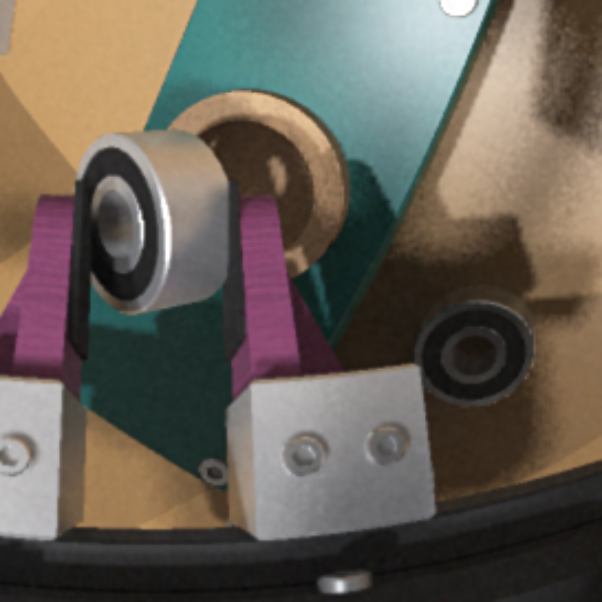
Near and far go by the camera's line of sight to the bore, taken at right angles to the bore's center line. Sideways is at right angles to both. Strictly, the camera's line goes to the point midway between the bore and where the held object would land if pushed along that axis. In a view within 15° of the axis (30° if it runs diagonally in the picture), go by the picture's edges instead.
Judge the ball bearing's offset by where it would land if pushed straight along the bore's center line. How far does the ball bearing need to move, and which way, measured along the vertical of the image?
1.1 mm toward the bottom
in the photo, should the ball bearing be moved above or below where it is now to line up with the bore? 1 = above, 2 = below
2
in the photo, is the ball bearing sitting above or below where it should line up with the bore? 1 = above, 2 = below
1
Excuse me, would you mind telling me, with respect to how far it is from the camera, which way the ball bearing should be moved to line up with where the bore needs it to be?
Farther from the camera
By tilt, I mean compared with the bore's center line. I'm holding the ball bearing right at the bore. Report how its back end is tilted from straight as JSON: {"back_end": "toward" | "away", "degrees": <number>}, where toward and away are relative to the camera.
{"back_end": "away", "degrees": 26}
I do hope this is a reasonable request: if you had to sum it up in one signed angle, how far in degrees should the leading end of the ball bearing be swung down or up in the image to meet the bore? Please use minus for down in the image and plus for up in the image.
+16°
